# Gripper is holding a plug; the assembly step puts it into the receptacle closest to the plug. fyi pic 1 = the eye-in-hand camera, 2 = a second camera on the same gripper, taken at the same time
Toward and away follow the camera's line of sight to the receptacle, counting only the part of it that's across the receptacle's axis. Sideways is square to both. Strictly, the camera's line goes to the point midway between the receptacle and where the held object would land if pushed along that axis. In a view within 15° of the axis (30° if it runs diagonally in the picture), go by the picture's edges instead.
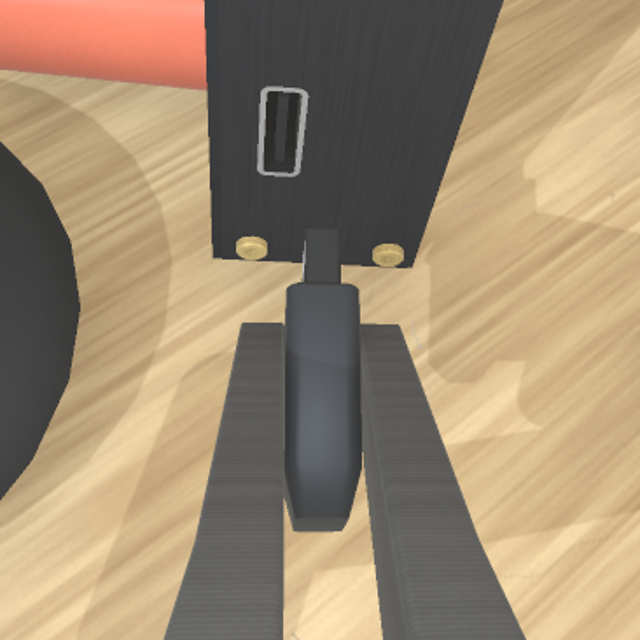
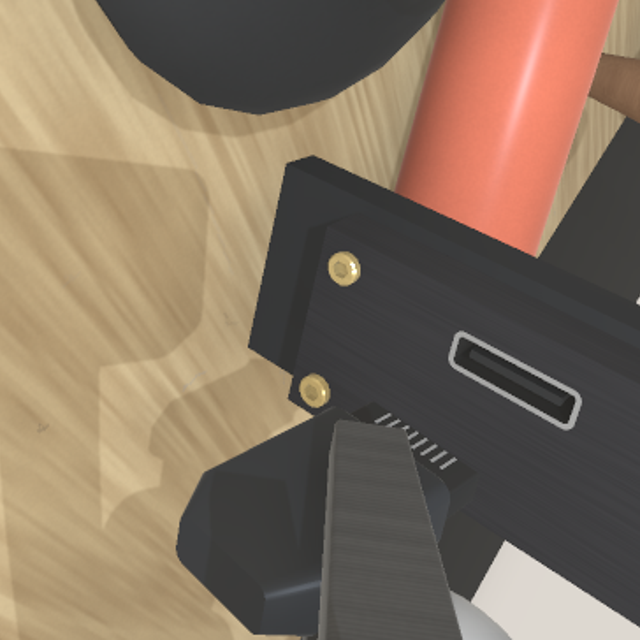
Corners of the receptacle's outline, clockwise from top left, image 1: x=266, y=90, x=302, y=92, x=294, y=173, x=262, y=171
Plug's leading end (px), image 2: x=420, y=448
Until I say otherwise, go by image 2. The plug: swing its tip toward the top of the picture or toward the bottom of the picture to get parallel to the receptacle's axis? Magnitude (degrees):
6° up
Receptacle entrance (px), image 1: x=281, y=134
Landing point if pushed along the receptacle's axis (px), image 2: x=477, y=399
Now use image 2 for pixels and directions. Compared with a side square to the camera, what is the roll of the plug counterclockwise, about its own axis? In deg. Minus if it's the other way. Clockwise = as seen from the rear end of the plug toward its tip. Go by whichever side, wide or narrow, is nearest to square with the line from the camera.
34
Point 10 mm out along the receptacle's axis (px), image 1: x=279, y=188
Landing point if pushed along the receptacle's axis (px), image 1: x=320, y=154
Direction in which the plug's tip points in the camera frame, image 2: [0.70, -0.11, 0.70]
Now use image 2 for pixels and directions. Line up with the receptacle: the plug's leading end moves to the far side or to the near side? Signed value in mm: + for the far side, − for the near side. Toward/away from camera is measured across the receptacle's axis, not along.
-8
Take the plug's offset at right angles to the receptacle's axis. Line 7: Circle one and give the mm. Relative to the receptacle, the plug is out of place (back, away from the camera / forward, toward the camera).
Back, away from the camera, 8 mm
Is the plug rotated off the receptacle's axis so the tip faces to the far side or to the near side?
Near side
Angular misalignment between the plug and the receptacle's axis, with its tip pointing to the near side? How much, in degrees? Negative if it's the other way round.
4
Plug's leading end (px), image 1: x=320, y=254
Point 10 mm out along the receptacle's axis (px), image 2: x=484, y=404
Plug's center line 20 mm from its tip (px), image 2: x=328, y=505
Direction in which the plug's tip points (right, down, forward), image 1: [-0.02, -0.93, 0.37]
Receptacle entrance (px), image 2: x=512, y=379
